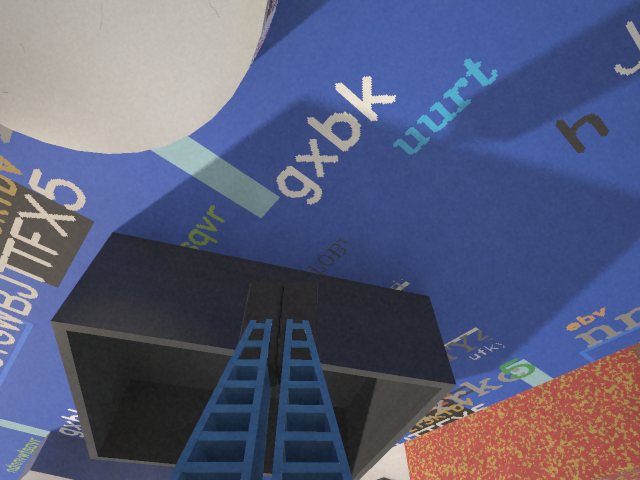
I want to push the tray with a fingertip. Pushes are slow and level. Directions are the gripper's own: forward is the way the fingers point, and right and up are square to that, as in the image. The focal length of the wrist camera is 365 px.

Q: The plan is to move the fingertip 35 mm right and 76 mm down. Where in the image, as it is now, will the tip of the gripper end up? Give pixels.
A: (366, 404)

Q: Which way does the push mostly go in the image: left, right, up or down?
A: down

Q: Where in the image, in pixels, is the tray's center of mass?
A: (256, 367)

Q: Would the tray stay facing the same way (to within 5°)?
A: No.
